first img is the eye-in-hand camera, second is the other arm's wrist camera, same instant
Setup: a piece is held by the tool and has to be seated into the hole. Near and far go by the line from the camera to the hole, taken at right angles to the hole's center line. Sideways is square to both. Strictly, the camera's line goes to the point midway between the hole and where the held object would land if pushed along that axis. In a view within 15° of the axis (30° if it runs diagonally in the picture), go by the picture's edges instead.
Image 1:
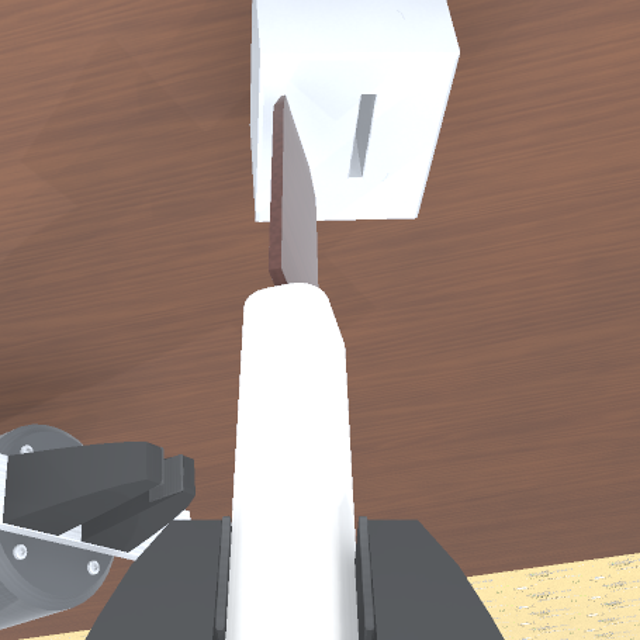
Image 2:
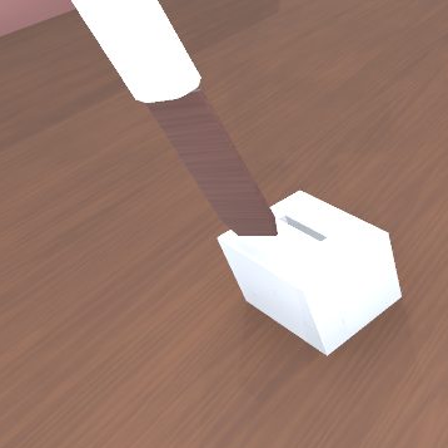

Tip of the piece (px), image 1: (295, 133)
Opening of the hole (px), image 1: (361, 139)
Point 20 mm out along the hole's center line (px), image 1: (372, 205)
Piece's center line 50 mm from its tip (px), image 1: (295, 293)
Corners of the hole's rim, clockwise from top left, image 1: (361, 95), (376, 95), (362, 178), (348, 178)
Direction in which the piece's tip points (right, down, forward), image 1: [0.00, -0.69, 0.73]
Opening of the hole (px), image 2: (302, 227)
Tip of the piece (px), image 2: (257, 235)
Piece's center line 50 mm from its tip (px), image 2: (183, 113)
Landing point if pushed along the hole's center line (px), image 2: (260, 242)
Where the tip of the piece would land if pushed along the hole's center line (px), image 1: (294, 121)
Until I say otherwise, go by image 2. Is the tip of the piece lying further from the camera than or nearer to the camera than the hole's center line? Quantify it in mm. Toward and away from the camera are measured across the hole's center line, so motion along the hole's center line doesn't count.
Nearer, 1.6 mm
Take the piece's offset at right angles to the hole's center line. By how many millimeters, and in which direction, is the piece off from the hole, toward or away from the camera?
1.6 mm toward the camera
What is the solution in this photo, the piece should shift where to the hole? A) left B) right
B
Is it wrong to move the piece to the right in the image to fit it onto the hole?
No
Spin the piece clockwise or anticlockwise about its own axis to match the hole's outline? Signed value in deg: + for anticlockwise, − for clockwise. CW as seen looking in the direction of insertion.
-18
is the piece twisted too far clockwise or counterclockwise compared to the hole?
counterclockwise
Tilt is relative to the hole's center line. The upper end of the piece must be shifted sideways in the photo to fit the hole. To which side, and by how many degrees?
Right, 9°
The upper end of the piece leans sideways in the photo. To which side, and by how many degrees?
Left, 9°
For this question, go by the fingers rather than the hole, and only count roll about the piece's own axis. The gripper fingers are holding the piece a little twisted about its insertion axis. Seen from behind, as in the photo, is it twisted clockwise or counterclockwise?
Counterclockwise
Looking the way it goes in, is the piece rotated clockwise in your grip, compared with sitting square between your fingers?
No
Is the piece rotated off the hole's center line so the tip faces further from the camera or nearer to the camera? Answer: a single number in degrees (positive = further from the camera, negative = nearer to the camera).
-7
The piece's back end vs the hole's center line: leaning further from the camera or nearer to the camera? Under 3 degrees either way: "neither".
Further
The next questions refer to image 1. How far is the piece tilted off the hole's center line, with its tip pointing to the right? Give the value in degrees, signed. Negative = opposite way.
3
